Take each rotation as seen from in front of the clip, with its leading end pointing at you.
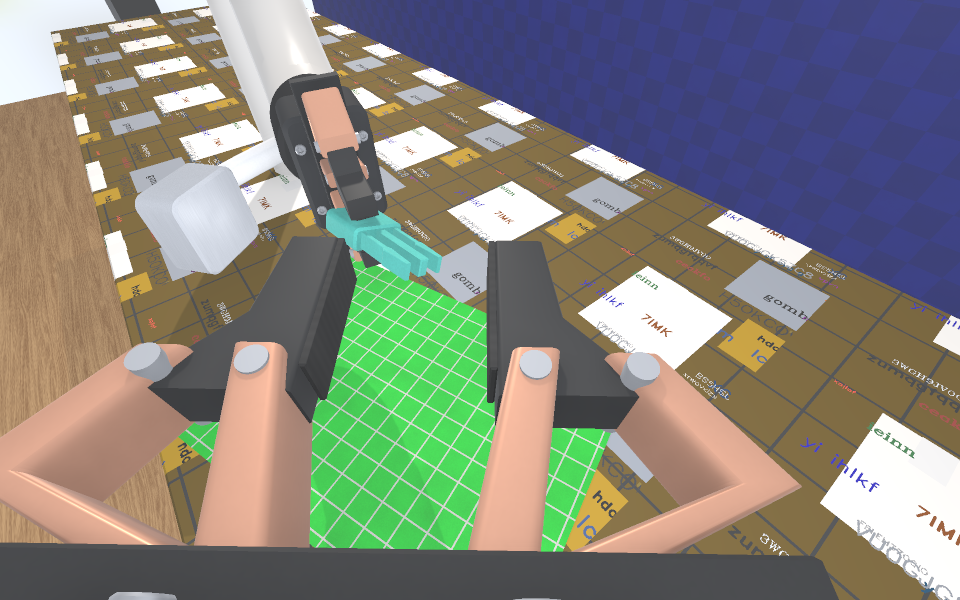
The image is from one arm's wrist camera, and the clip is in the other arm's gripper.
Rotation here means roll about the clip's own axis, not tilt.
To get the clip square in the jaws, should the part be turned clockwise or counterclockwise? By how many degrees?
counterclockwise, 22°

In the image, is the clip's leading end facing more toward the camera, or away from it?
toward

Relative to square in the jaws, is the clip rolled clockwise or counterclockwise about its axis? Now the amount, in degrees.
clockwise, 22°
